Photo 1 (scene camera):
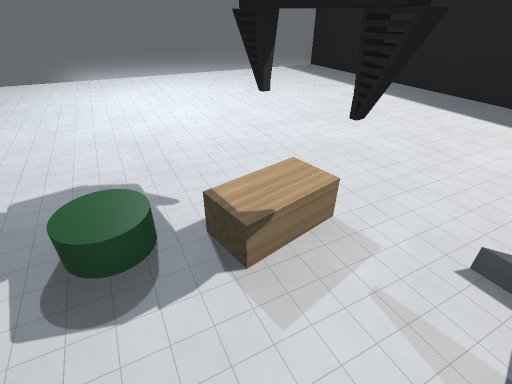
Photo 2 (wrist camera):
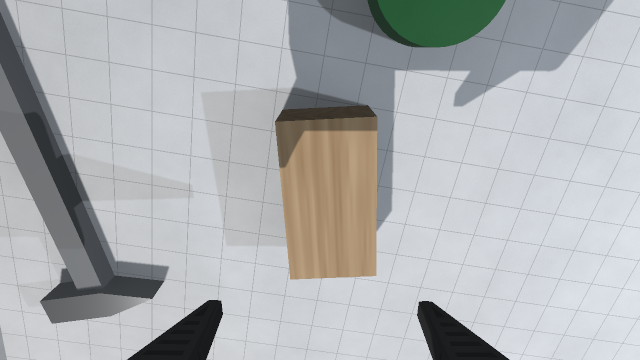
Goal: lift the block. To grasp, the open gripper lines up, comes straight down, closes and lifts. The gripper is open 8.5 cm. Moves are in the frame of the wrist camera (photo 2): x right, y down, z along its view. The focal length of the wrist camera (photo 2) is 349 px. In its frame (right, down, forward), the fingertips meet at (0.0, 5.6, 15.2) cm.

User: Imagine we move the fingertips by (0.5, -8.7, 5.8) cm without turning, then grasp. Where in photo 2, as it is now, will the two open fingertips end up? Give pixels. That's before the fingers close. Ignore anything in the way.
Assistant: (257, 127) and (398, 127)

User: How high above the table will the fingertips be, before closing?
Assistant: 2.0 cm

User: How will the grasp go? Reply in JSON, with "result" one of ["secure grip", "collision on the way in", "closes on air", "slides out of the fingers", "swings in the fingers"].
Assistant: {"result": "secure grip"}

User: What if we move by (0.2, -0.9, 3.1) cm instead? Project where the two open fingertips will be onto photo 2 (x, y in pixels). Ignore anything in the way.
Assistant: (242, 269) and (404, 270)

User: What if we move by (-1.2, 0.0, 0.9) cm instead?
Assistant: (200, 299) and (385, 301)

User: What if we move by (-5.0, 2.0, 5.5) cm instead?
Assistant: (164, 306) and (307, 307)

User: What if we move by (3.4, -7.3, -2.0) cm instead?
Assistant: (297, 133) and (522, 134)

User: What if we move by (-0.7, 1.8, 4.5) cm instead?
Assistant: (232, 309) and (382, 310)
